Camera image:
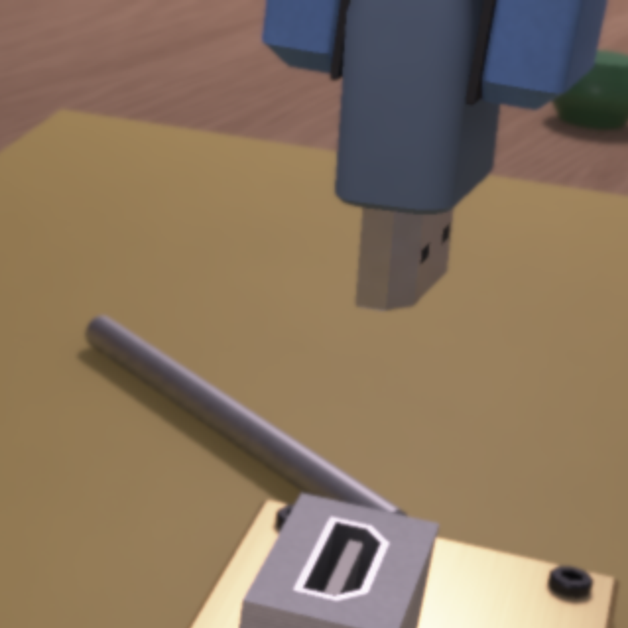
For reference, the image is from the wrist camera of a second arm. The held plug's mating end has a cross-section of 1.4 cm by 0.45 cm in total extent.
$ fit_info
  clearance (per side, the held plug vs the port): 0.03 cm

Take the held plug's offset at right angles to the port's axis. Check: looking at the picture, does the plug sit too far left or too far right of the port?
Too far right

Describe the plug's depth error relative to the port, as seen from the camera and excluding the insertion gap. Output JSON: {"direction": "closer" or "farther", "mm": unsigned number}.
{"direction": "farther", "mm": 1.2}

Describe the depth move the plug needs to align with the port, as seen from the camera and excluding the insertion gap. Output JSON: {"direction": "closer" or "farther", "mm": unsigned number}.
{"direction": "closer", "mm": 1.2}

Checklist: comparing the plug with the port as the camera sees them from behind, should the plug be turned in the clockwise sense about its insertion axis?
No

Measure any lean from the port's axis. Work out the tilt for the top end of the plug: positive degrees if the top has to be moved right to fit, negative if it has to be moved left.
+4°

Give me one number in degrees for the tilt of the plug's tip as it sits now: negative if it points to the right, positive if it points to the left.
-4°

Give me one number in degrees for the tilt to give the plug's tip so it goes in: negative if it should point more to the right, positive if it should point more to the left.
+4°
